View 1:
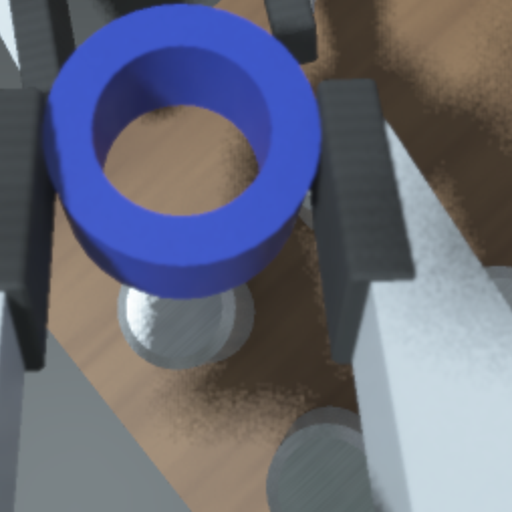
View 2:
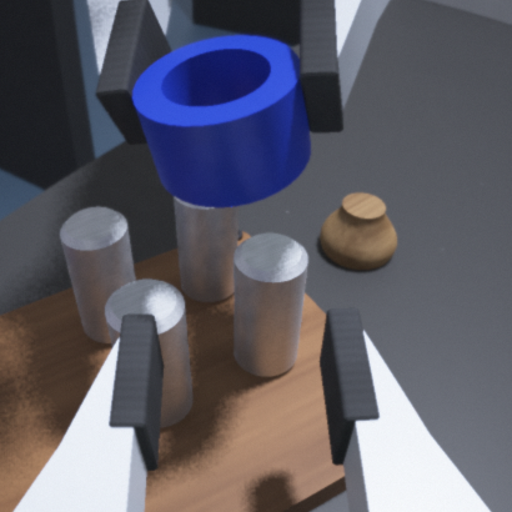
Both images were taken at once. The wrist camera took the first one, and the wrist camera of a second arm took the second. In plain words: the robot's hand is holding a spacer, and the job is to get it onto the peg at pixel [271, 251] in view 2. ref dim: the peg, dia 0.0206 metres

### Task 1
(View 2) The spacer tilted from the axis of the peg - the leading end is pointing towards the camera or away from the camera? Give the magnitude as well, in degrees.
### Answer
away, 8°

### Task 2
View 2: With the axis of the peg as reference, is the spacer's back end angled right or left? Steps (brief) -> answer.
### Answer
Leading end at (234,155)
20 mm back along its center line: (215,76)
If it were straight, that would be at (233,68)
The difference has a component of 17.3 px left
At about 5.16 px/mm, that's 17.3 / 5.16 = 3.4 mm
Its back end leans asin(3.4 / 20) = 10° that way, so its leading end points right
Answer: left

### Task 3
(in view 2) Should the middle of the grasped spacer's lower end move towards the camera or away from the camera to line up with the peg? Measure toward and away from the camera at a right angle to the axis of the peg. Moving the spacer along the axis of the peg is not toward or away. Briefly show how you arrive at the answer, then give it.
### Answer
Leading end at (234,155), peg at (271,251)
Gap along the axis ≈ 39.3 mm
Pushed straight on, it lands at (234,288)
Its miss has a component of 38.0 px towards the camera
Scale that way ≈ 2.51 px/mm
Offset = 38.0 / 2.51 = 15.1 mm
Answer: away

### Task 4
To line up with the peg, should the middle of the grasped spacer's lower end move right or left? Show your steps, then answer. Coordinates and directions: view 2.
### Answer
Leading end at (234,155), peg at (271,251)
Gap along the axis ≈ 39.3 mm
Pushed straight on, it lands at (234,288)
Its miss has a component of 36.0 px left
Scale that way ≈ 3.78 px/mm
Offset = 36.0 / 3.78 = 9.5 mm
Answer: right
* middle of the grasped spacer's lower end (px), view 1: (181,178)
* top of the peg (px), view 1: (174,307)
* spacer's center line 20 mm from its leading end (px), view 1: (181,128)
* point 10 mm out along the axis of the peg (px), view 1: (164,305)
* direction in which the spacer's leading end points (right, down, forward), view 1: [0.02, 0.41, 0.91]
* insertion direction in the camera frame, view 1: [0.17, 0.25, 0.95]
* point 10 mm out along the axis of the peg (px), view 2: (272,222)
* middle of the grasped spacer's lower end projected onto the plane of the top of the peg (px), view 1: (215,210)

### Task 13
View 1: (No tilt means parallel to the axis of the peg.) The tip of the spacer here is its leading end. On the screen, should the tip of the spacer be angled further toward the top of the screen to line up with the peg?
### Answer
Yes

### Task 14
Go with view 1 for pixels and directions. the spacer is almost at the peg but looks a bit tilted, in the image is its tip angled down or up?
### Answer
its tip is angled down.
